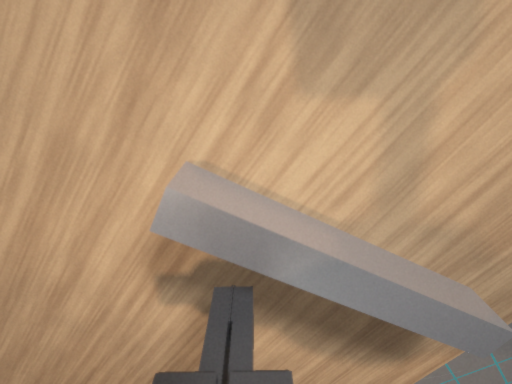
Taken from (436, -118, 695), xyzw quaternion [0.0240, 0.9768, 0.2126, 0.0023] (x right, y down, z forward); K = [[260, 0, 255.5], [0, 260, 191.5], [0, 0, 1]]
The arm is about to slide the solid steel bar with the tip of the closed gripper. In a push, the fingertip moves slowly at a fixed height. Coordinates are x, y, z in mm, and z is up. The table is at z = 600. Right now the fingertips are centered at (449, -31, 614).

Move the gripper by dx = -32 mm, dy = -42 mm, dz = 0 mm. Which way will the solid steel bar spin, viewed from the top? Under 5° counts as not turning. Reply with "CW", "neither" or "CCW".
CW

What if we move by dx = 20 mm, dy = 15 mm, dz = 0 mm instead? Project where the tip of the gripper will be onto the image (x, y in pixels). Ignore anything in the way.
(194, 327)
